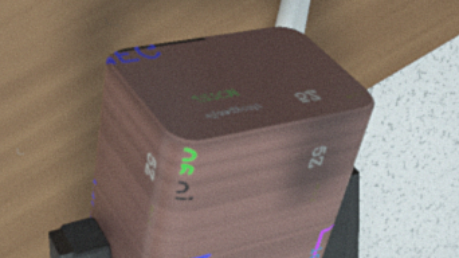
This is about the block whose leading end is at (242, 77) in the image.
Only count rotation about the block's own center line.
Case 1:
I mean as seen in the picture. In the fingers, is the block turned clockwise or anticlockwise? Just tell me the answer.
anticlockwise

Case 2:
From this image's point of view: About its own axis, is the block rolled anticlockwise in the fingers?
yes

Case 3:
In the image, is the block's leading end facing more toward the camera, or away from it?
toward
